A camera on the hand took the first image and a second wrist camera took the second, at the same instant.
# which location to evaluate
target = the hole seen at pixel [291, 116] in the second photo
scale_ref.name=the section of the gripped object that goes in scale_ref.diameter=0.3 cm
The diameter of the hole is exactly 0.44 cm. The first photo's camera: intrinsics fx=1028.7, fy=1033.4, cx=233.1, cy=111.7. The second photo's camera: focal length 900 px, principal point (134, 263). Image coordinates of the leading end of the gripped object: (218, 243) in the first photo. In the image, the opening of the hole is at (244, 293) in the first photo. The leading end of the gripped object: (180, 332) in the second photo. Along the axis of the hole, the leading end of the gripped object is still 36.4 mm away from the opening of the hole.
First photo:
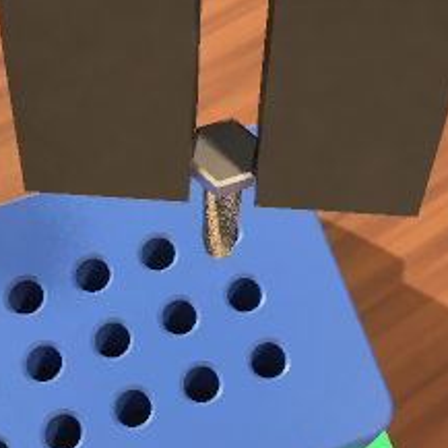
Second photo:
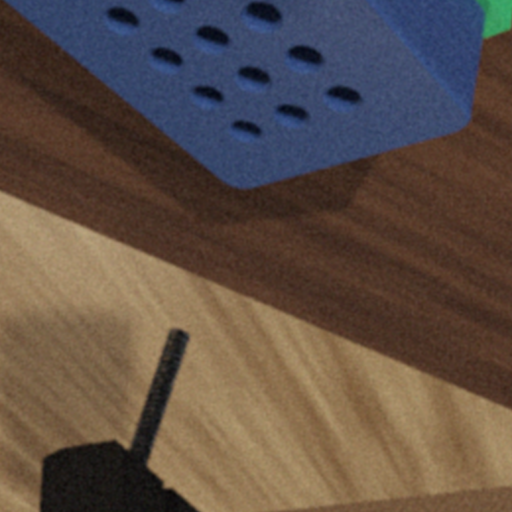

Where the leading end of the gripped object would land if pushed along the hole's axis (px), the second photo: (247, 102)

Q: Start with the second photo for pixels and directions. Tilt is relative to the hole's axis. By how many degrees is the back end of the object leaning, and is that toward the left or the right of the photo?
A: 2.4°, toward the left.

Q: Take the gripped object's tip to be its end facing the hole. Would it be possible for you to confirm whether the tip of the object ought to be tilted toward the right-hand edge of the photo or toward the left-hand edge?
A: It ought to be tilted toward the left-hand edge.
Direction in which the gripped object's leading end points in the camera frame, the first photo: [-0.03, 0.38, 0.92]
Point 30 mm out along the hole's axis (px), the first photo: (255, 211)
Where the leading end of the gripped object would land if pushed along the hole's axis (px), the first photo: (215, 336)
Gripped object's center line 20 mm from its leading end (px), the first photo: (223, 170)

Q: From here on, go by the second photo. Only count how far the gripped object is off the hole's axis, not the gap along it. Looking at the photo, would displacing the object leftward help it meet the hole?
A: No

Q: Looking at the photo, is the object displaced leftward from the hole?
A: Yes
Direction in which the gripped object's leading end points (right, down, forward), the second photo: [0.32, -0.86, 0.39]

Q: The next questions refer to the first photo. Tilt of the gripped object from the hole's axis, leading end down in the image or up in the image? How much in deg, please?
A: Up, 2.9 deg

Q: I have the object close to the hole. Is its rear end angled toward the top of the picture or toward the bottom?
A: Bottom
